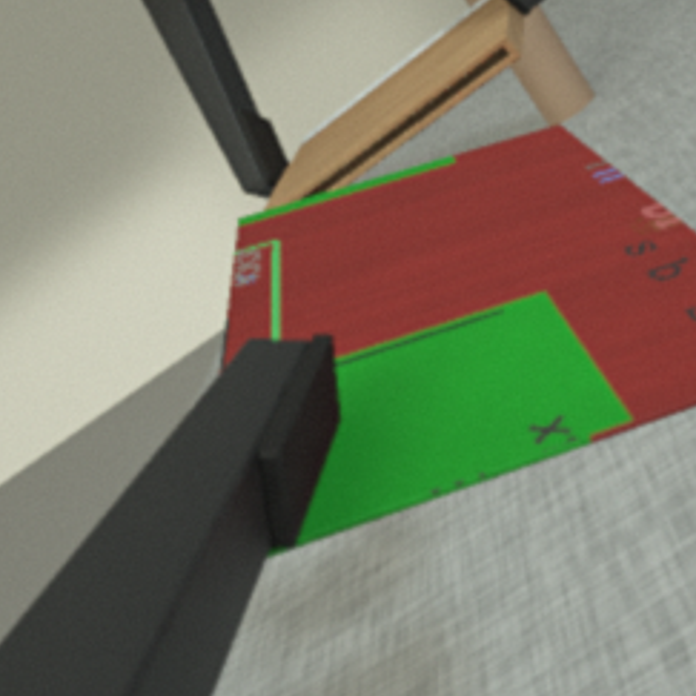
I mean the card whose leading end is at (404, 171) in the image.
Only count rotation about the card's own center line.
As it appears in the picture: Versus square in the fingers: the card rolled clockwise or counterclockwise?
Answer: Counterclockwise
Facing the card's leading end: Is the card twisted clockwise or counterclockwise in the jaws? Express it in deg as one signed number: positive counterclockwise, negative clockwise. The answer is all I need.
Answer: -14
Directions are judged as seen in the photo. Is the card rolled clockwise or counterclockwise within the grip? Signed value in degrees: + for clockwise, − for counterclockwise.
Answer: -14
